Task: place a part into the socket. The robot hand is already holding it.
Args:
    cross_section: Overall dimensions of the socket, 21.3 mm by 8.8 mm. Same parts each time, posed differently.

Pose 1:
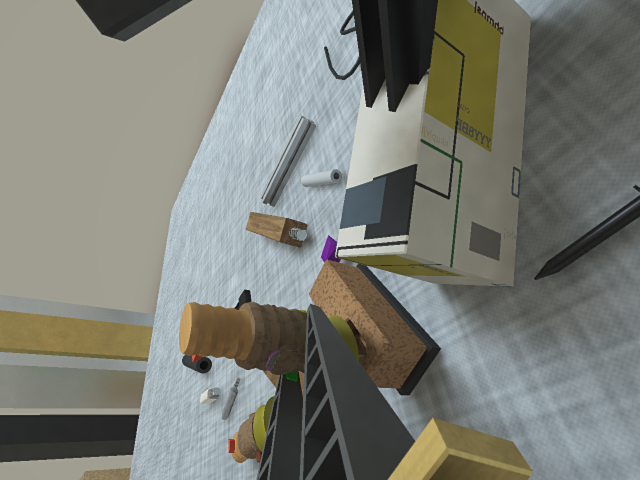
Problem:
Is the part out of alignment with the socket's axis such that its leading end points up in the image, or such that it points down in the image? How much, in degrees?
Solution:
0°
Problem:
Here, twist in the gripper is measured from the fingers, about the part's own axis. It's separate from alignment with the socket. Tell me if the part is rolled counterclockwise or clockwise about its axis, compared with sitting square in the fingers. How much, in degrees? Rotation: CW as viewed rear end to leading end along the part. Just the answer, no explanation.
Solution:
0°
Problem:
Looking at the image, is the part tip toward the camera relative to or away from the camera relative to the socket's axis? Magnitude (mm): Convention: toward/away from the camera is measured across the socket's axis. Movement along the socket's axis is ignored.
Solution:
toward, 5.0 mm

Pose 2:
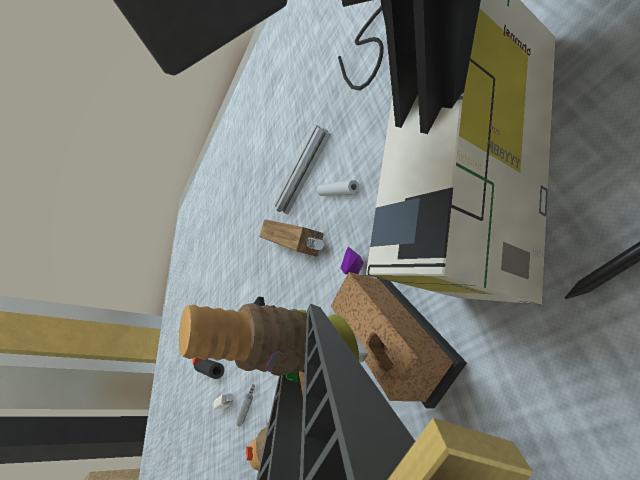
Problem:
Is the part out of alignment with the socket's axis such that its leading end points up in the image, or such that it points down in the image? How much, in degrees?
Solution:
up, 1°
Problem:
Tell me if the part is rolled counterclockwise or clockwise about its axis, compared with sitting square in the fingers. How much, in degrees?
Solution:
0°
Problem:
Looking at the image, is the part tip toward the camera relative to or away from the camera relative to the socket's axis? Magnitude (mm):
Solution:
toward, 1.5 mm

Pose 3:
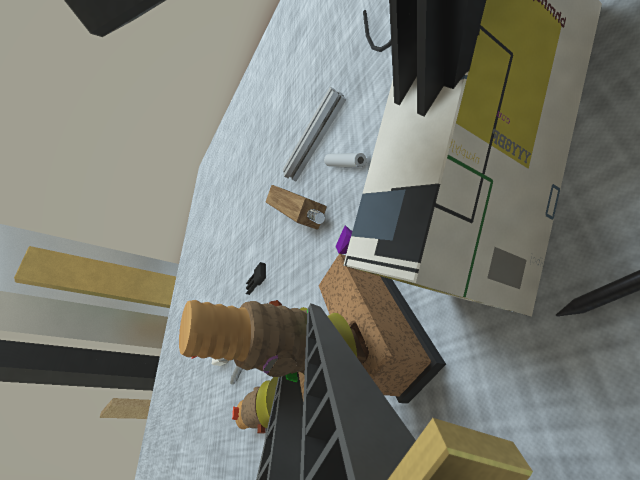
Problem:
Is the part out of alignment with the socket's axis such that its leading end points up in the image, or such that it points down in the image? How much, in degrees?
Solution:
up, 2°
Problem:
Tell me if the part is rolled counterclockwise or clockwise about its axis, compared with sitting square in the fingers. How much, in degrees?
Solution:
clockwise, 10°
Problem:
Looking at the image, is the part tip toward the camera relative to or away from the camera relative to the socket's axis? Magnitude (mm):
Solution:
toward, 1.6 mm

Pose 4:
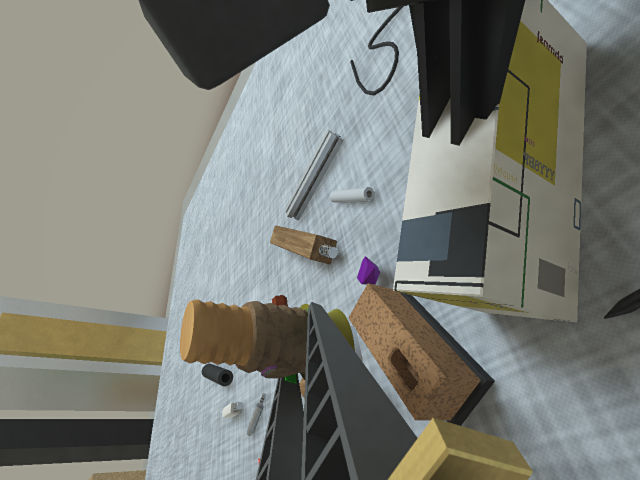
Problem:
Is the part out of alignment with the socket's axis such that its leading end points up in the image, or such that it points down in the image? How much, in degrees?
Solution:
up, 1°
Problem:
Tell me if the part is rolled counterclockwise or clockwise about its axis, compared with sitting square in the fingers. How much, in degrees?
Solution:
clockwise, 27°
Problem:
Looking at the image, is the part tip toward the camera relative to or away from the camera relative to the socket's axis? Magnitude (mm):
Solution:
away, 9.3 mm

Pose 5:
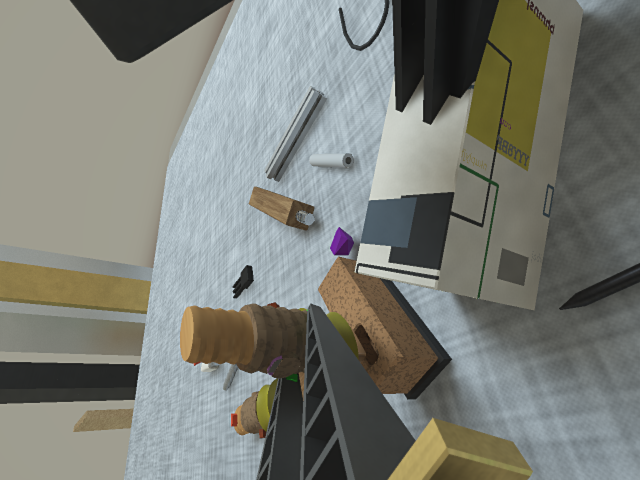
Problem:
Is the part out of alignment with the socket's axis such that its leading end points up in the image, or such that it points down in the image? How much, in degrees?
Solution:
0°
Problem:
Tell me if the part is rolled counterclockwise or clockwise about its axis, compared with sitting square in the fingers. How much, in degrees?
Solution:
clockwise, 7°
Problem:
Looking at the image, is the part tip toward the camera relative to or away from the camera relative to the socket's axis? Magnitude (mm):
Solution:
toward, 0.6 mm

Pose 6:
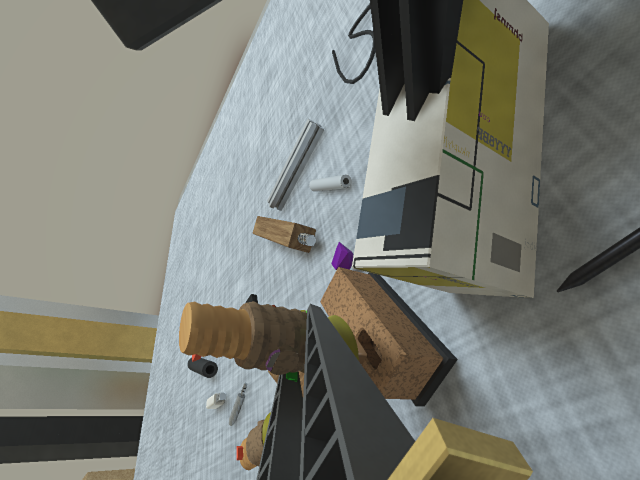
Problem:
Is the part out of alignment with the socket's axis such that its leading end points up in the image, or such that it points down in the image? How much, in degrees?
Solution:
0°
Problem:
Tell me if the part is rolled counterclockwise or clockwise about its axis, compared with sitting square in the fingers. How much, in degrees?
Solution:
0°
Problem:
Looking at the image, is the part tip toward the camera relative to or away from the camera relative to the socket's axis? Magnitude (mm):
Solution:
0.0 mm
